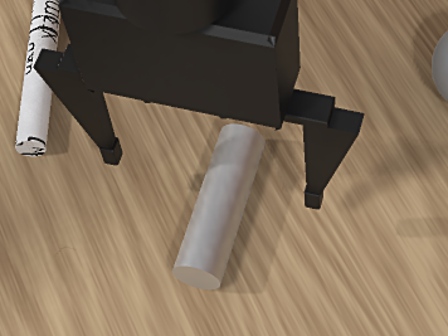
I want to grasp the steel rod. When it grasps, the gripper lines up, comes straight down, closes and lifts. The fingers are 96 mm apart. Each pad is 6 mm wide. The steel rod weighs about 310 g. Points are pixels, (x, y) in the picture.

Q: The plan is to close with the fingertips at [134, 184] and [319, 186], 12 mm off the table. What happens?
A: It's held firmly, and lifts cleanly.
